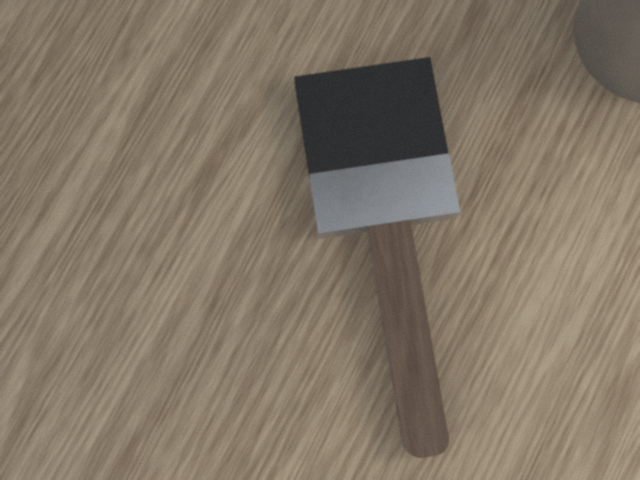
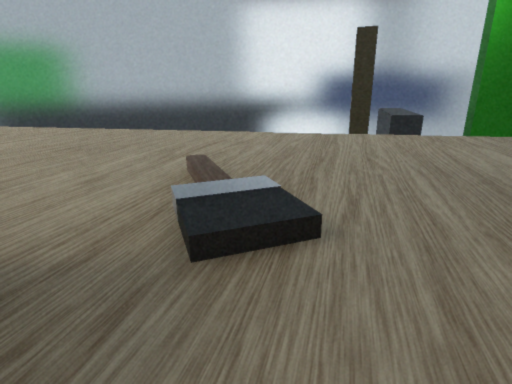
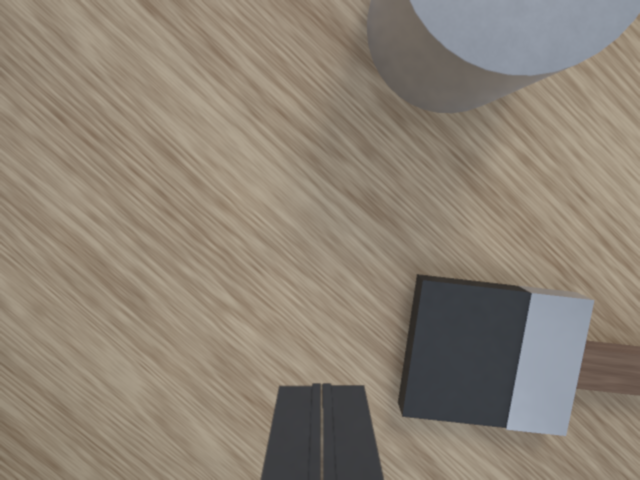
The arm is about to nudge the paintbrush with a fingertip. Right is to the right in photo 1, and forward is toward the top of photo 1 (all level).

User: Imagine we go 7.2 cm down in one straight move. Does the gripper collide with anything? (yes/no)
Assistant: no
